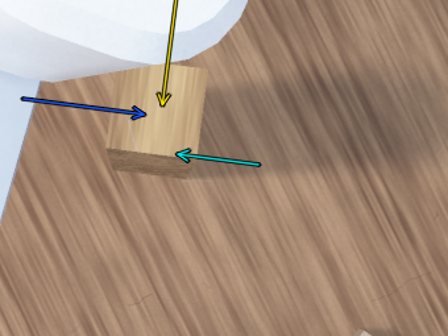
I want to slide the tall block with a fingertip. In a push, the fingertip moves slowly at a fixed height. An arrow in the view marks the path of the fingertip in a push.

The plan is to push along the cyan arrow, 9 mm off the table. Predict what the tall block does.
It slides, and turns clockwise by about 15° (seen from above).
